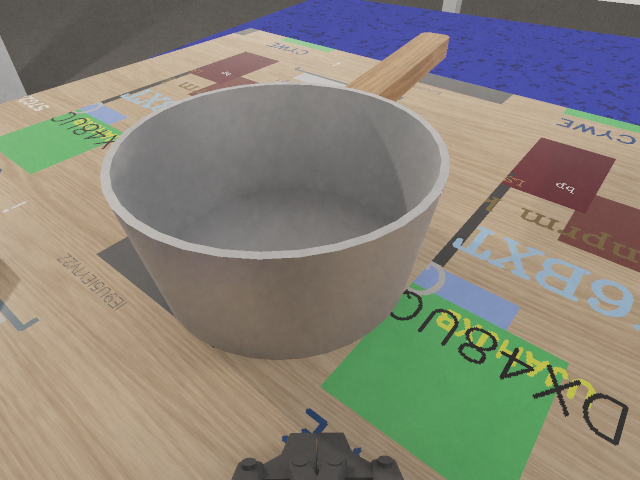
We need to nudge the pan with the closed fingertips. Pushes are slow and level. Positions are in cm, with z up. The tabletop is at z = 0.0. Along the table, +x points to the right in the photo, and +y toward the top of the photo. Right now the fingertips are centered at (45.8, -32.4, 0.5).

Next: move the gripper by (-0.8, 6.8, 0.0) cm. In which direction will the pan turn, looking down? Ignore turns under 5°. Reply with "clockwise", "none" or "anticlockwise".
none

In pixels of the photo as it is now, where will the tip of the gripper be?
(299, 301)

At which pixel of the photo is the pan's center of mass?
(293, 210)
